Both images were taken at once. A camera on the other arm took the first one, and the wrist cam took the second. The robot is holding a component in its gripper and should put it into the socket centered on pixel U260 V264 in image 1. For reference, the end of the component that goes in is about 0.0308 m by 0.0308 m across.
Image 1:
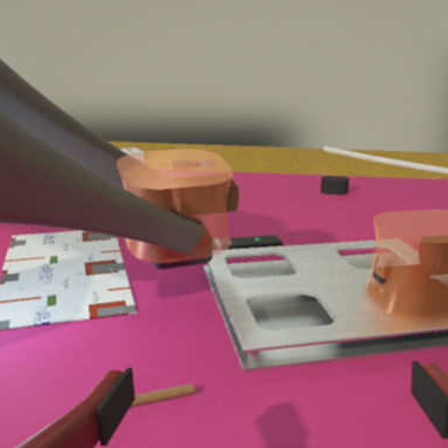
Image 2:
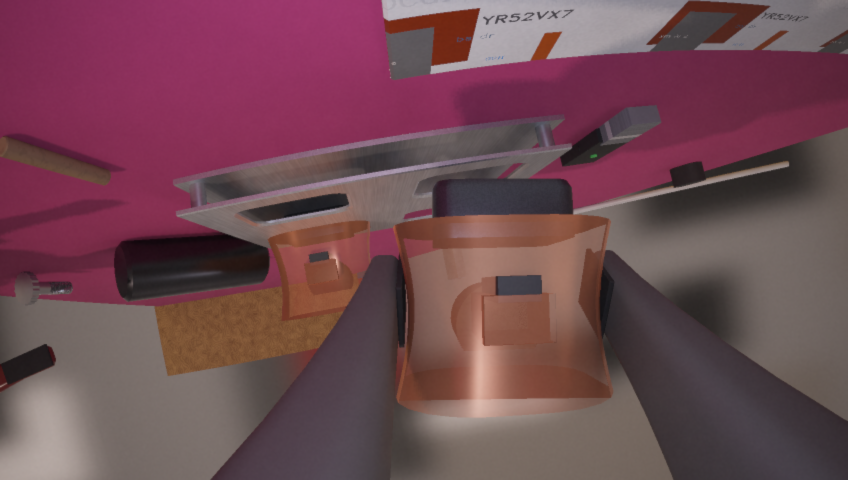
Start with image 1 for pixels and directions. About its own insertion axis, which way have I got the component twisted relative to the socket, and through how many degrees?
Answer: Counterclockwise, through 7 degrees.
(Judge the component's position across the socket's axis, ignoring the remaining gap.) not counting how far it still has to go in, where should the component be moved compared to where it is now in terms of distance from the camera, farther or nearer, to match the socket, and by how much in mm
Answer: farther, 12.1 mm
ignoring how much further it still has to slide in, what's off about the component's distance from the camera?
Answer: it's too close
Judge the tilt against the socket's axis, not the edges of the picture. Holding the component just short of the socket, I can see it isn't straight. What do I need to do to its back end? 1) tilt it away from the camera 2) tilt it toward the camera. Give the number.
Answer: 1
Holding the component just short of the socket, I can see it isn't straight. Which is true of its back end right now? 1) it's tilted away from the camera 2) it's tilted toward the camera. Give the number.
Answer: 2
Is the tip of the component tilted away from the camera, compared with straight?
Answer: Yes
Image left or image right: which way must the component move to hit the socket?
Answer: Image right
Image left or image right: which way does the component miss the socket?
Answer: Image left
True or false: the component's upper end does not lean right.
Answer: false
